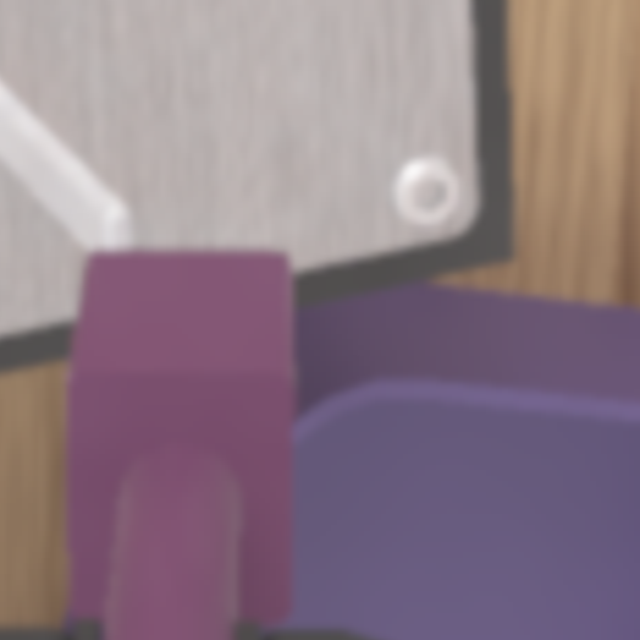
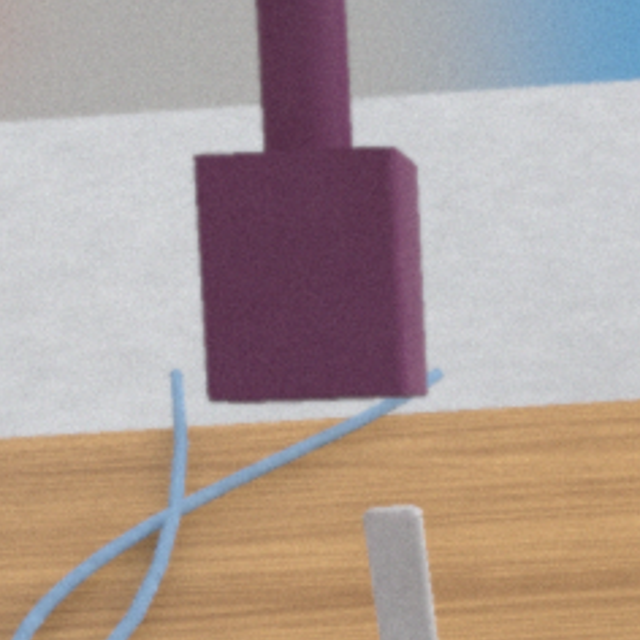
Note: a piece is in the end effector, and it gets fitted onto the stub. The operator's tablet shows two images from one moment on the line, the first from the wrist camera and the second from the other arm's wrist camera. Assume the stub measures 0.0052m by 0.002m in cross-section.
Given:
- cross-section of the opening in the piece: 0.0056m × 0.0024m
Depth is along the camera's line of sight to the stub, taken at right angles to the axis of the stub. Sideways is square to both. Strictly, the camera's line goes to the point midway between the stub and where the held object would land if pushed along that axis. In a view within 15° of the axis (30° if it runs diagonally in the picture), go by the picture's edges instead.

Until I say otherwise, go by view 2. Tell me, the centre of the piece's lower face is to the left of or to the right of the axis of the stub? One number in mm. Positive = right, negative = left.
-4.6

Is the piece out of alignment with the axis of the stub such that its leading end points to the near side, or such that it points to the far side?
near side

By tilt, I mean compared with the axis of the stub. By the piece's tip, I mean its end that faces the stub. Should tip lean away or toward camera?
away

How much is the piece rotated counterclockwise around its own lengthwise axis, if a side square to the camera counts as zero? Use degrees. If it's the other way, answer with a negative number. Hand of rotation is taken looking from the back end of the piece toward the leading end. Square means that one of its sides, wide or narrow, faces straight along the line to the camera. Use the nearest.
-11
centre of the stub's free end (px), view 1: (121, 243)
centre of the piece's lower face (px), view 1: (188, 364)
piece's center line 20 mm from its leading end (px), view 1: (179, 501)
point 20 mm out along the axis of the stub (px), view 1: (233, 358)
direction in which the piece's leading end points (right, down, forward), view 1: [0.04, -0.31, 0.95]
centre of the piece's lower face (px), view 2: (321, 399)
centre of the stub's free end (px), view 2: (391, 508)
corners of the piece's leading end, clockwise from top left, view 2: (204, 402), (405, 395), (429, 397), (243, 404)
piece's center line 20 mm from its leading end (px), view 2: (308, 157)
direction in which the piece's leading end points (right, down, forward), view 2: [0.04, 0.99, 0.10]
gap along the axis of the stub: 10.7 mm
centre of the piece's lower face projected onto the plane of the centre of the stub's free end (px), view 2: (338, 514)
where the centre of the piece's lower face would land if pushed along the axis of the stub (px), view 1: (131, 304)
